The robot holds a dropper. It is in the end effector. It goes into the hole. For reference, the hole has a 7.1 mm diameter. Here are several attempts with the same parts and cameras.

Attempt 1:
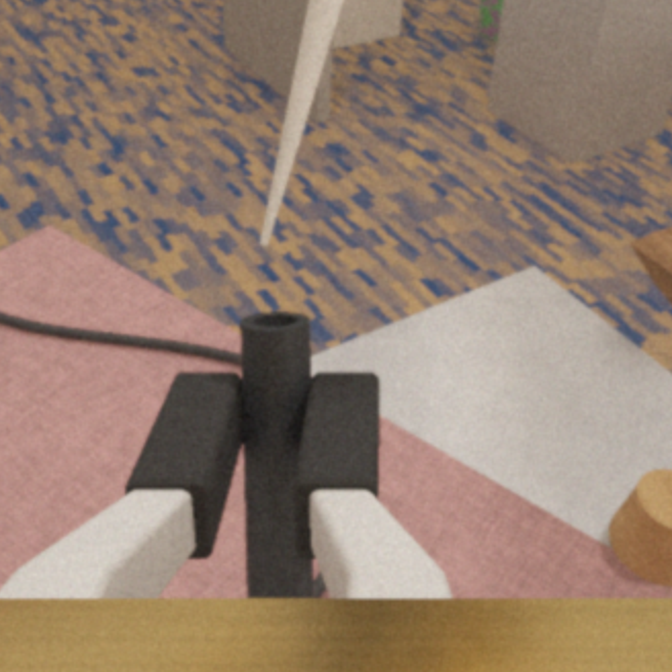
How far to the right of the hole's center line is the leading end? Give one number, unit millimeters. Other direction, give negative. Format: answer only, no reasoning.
-1.7

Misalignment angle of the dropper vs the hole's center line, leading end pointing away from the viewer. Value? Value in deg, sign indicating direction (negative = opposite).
-10
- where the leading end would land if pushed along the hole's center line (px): (264, 316)

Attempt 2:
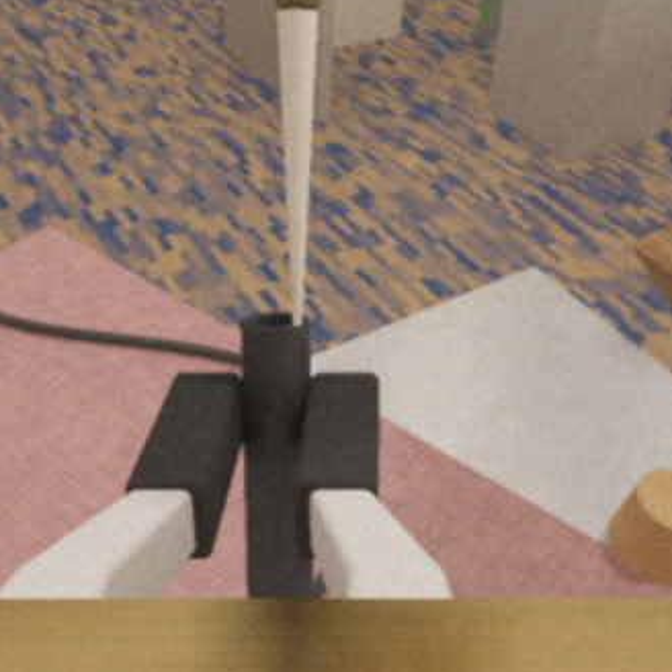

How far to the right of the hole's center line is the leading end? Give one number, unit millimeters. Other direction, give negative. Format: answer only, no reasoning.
3.4

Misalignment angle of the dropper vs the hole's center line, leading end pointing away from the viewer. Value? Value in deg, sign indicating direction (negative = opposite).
-3
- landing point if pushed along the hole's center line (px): (297, 330)

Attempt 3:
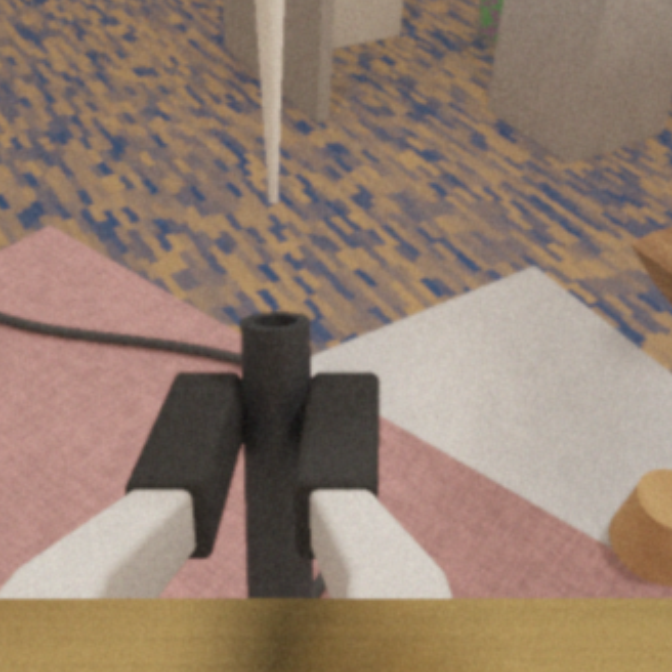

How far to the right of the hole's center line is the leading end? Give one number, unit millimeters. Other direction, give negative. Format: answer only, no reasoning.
0.0

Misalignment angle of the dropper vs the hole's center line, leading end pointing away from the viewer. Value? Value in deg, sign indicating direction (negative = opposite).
0
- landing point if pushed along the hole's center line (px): (275, 320)

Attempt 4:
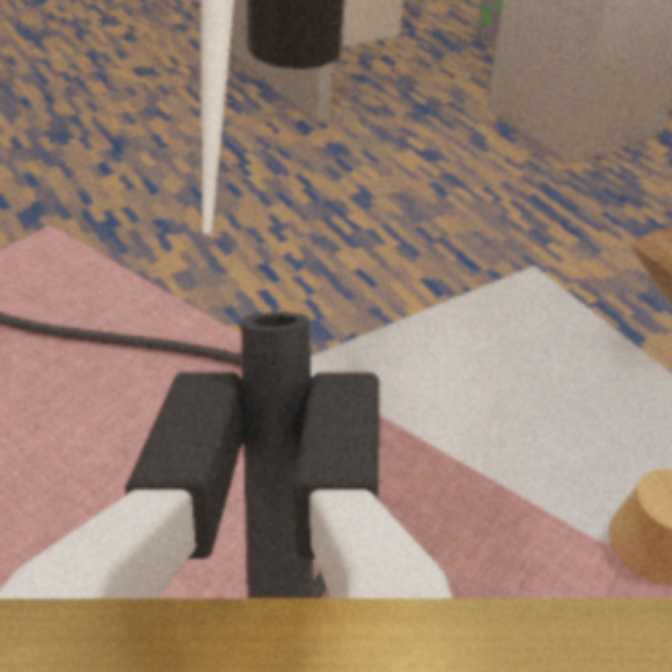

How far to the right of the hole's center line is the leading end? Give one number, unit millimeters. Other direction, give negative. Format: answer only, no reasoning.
-10.1

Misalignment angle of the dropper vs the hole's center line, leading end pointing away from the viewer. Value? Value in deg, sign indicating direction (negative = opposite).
-26
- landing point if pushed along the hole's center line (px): (210, 332)

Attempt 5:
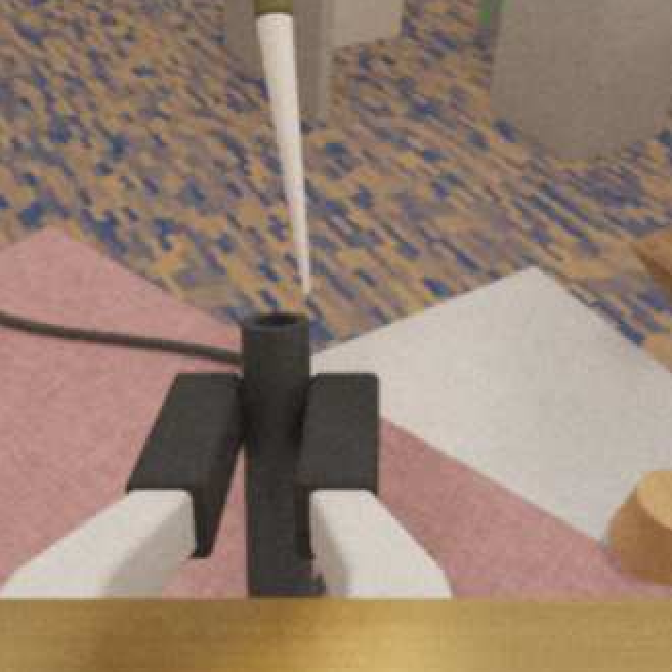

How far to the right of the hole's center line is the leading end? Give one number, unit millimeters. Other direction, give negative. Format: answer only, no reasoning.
5.1

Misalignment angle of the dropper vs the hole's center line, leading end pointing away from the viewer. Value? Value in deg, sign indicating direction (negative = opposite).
-21
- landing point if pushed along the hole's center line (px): (307, 317)

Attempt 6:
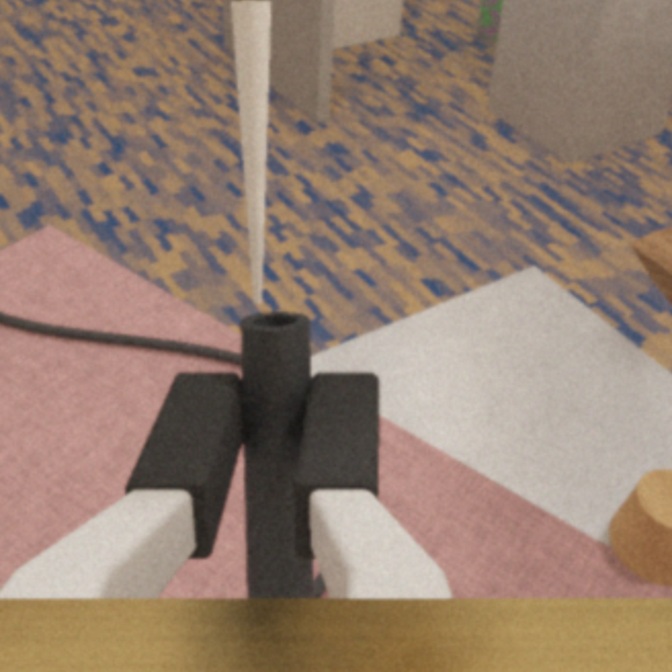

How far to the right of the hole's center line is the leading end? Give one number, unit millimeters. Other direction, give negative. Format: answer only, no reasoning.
-2.8

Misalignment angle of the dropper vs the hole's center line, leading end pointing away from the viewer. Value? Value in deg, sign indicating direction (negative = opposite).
0
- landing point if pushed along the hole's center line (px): (257, 318)

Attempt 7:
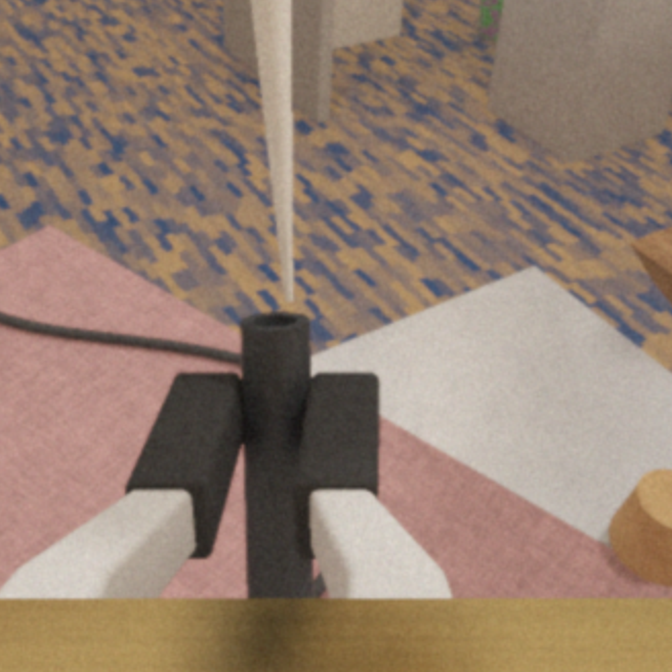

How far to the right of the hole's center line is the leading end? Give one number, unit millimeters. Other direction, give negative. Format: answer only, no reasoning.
2.1

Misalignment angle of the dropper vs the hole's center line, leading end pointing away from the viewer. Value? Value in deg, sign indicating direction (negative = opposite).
2
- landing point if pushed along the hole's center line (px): (289, 326)

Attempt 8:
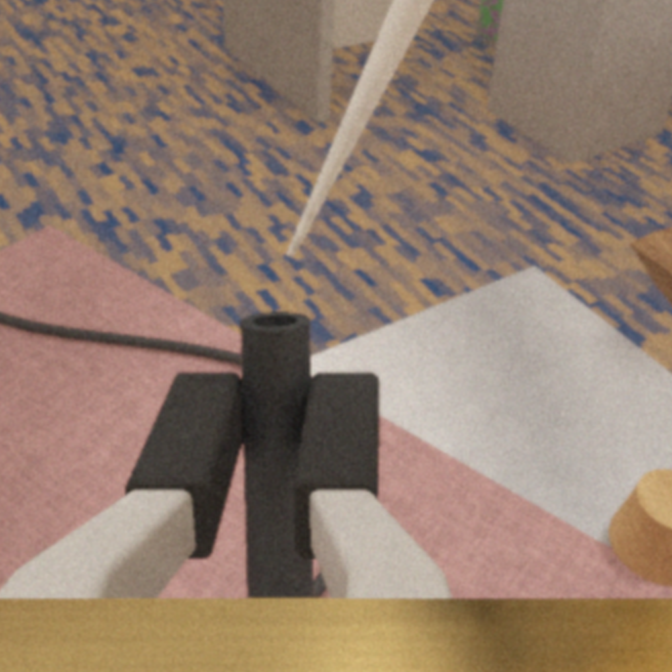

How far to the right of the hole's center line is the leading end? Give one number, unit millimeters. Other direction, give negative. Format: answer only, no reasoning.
2.4

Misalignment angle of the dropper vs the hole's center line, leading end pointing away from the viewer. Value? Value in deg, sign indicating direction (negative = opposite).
-1
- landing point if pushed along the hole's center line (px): (290, 317)
